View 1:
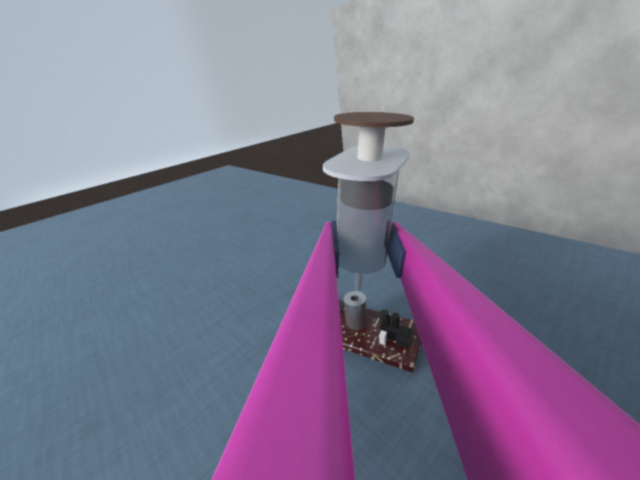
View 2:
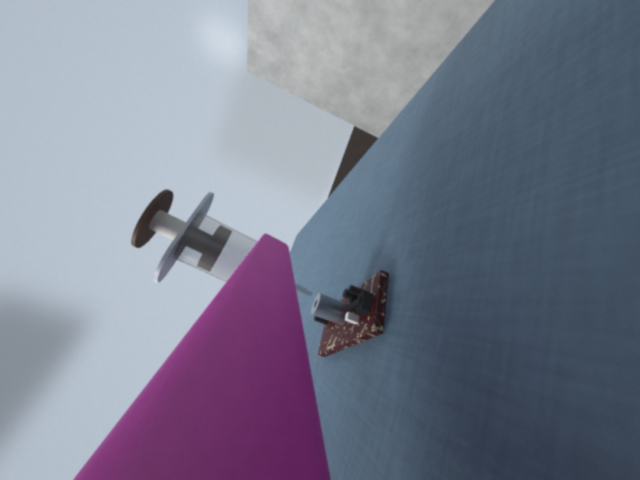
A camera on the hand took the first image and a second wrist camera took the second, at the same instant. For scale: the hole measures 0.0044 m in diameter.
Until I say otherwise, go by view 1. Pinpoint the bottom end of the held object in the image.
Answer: (357, 288)
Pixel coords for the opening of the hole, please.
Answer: (354, 298)
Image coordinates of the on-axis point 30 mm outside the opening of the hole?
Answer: (350, 248)
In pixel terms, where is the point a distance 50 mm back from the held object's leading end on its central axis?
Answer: (366, 197)
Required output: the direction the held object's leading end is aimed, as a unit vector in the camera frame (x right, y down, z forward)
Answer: [0.00, 0.86, 0.51]
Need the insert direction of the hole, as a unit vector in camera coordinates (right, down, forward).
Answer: [0.13, 0.87, 0.48]
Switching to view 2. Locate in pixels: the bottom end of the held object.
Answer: (310, 294)
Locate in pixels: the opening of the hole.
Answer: (315, 303)
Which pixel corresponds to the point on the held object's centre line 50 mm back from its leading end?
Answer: (219, 250)
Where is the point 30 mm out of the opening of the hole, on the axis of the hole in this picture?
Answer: (260, 282)
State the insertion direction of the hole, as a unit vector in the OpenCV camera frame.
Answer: [0.91, 0.38, 0.17]
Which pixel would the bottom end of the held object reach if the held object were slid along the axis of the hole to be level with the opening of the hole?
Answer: (317, 297)
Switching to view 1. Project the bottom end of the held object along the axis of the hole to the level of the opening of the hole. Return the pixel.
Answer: (358, 294)
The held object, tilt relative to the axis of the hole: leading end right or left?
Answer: left
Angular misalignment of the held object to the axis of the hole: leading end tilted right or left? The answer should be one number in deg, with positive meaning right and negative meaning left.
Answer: -7.4
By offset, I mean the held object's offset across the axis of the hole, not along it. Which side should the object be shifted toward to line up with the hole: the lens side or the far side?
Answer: the lens side
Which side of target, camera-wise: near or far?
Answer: Far.
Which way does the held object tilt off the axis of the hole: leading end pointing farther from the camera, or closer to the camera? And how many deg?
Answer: farther, 1.3°
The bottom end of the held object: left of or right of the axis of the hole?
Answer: right
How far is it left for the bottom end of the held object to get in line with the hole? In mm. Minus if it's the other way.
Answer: 2.1
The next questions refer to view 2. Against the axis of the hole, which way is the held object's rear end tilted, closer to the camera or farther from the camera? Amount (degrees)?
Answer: closer, 5.9°
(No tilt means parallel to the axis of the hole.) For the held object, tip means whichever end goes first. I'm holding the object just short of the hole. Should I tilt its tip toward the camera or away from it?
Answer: Toward the camera.
